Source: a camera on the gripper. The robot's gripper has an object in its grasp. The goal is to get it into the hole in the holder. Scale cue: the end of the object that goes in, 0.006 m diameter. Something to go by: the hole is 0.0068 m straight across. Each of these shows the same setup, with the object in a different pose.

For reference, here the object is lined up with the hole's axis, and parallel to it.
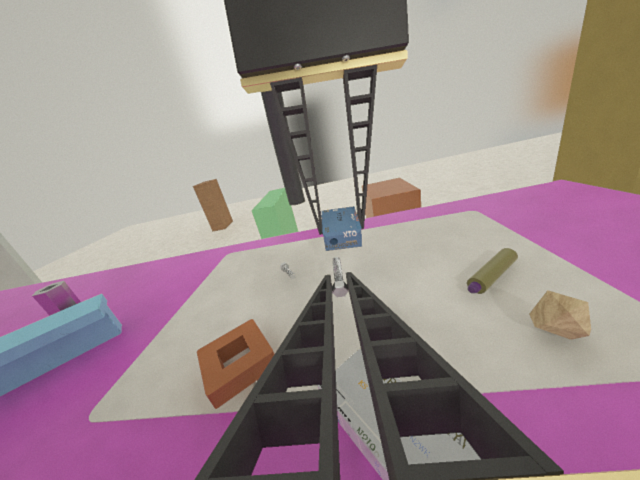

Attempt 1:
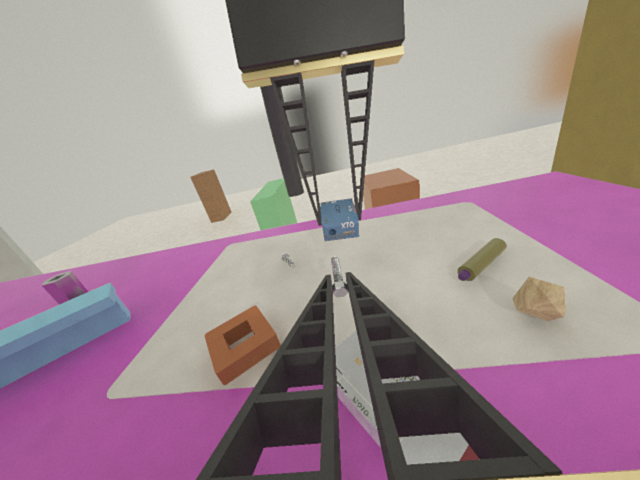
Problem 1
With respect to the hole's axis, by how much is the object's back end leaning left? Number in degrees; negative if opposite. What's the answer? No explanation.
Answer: -2
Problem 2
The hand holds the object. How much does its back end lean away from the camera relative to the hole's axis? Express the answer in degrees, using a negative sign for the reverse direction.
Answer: 0
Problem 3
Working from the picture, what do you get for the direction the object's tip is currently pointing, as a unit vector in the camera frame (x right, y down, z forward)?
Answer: [-0.07, -0.60, 0.80]

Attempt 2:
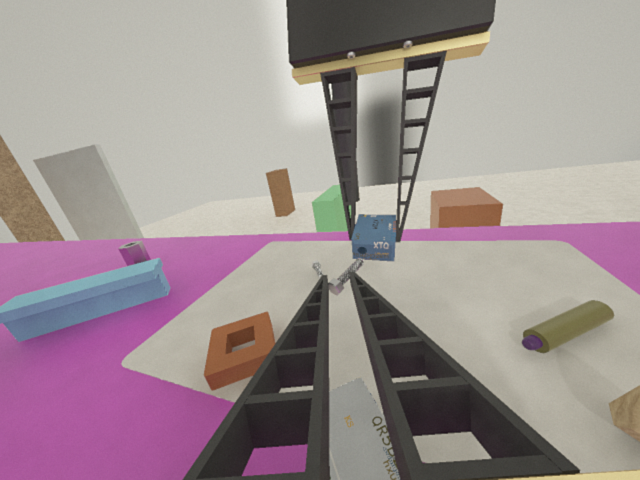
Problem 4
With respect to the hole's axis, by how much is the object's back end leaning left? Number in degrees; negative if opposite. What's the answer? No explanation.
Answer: 26
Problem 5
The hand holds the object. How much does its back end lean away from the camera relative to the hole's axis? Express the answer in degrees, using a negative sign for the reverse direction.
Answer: 8
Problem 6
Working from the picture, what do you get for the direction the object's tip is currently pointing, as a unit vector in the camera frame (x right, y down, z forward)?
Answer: [0.66, -0.52, 0.54]

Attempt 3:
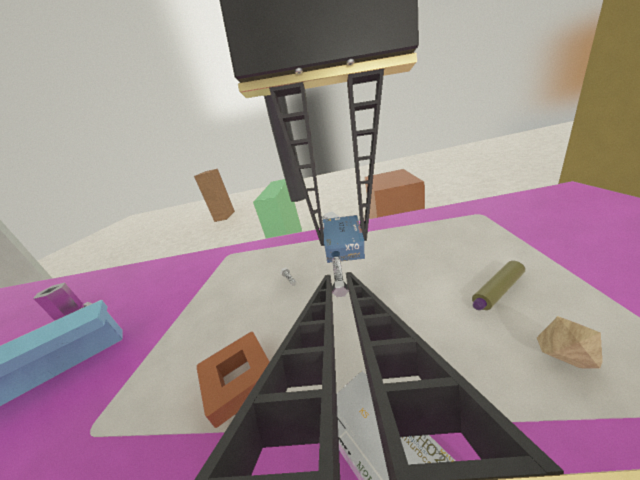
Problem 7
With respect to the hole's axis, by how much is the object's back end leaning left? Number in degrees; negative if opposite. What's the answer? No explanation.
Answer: -1
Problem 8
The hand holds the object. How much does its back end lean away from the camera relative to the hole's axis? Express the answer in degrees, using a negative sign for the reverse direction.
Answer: -2
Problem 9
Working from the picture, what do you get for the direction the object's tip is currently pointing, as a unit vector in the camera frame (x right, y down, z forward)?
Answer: [-0.03, -0.57, 0.82]
